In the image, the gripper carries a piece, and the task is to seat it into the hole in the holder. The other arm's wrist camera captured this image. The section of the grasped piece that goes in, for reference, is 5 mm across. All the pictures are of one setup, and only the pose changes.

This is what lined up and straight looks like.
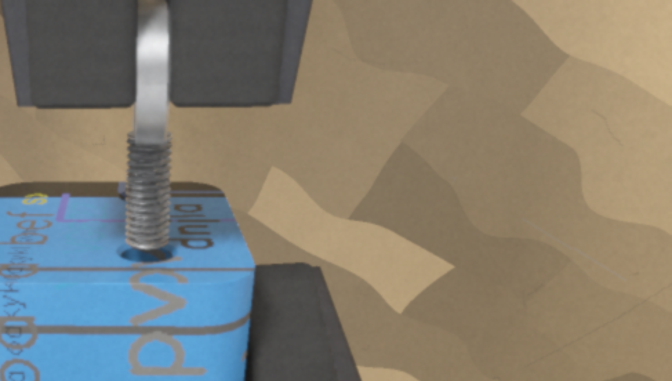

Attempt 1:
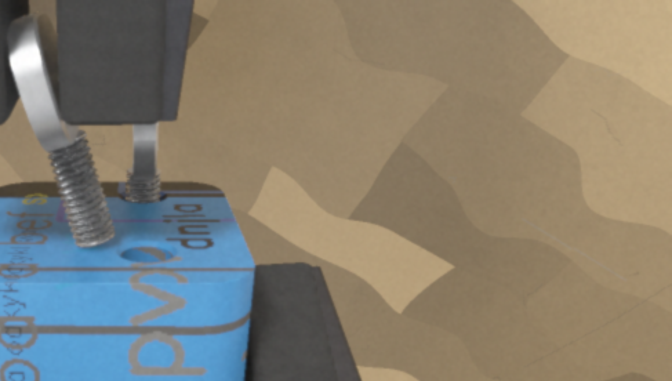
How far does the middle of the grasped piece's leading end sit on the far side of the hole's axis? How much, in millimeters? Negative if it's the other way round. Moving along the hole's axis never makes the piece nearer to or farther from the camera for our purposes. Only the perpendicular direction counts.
2
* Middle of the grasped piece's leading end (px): (95, 239)

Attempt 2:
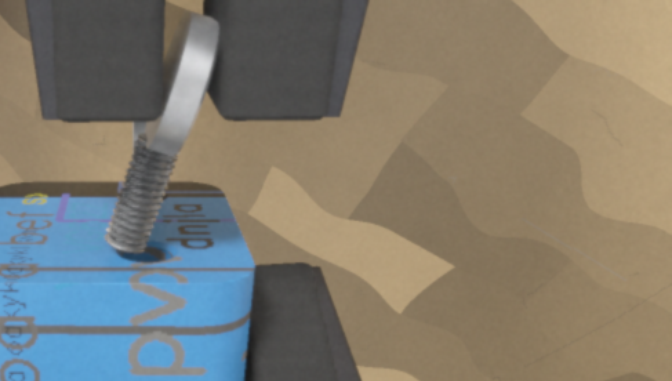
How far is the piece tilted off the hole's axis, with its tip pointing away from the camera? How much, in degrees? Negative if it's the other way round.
0
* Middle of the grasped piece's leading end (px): (124, 244)

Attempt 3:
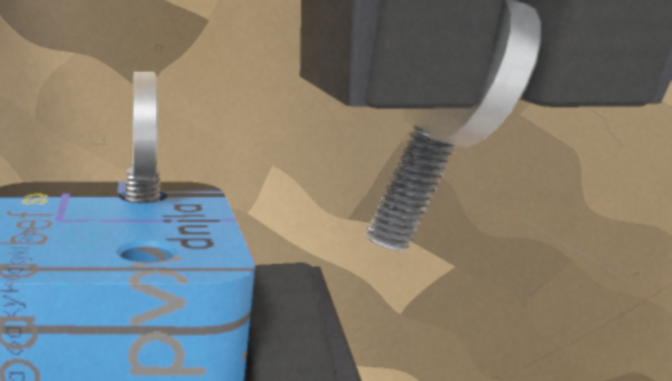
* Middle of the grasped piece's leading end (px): (385, 242)

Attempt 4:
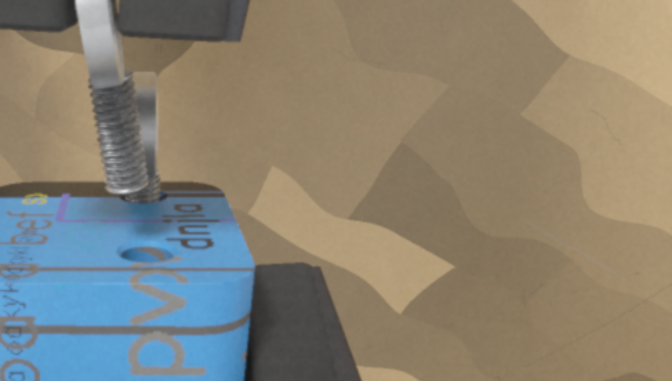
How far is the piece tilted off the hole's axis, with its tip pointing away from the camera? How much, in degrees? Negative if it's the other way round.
5
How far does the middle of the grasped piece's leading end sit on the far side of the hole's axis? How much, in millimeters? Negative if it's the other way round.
2
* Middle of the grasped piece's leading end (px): (127, 186)

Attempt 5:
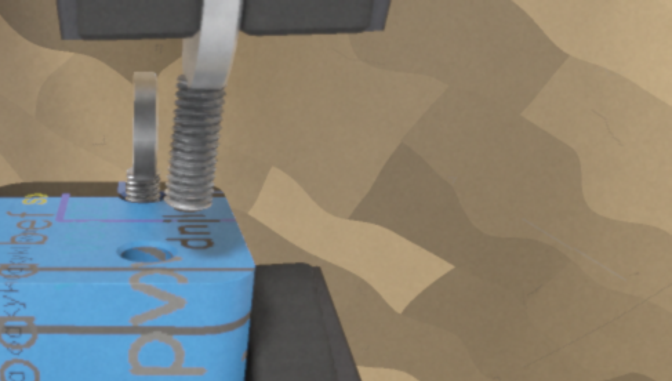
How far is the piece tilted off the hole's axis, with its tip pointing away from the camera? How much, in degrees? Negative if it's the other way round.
2
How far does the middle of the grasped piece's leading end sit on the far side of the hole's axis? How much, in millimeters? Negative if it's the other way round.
-5
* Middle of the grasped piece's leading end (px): (187, 202)

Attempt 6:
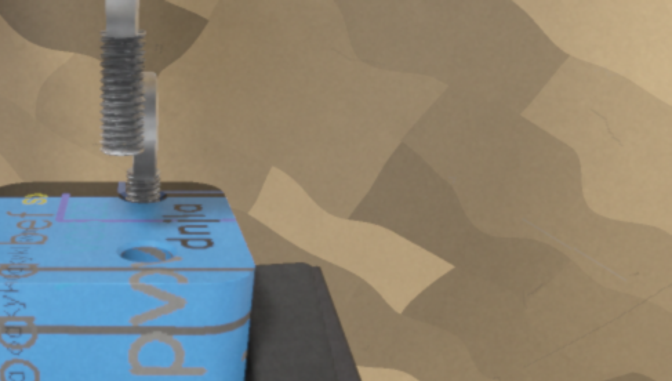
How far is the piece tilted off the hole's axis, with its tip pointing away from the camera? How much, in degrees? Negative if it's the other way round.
0
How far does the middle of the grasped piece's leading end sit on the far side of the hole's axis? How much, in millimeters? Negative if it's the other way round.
2
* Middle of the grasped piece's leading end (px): (122, 151)
